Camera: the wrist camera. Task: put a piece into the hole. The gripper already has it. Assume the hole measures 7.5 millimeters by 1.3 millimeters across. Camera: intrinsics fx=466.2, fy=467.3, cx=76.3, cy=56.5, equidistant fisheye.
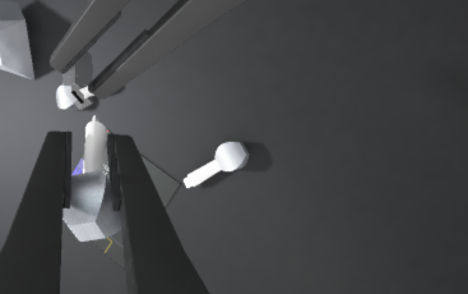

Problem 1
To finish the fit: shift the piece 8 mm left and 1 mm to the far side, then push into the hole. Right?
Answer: Not yet. Tilt the piece's rear end 4.4° right and 3.1° to the near side, pivoting on its tip. Roll it 13.3° counterclockwise, as seen from its rear end. Then make that move, and push it straight in.

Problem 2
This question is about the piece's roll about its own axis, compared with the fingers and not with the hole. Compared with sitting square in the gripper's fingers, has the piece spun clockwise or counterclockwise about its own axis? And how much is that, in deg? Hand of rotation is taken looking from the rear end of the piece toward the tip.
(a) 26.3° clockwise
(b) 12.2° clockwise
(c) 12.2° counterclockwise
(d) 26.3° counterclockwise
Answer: d

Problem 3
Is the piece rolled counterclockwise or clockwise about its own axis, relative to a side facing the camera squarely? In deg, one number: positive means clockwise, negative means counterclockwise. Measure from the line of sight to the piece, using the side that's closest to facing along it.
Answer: -24.7
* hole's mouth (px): (77, 97)
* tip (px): (97, 121)
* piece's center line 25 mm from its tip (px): (93, 169)
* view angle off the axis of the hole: 36.7°
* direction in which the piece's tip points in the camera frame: [0.09, -0.57, 0.82]
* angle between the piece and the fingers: 14.2°
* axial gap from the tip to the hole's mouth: 18 mm
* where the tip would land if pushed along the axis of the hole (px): (96, 94)
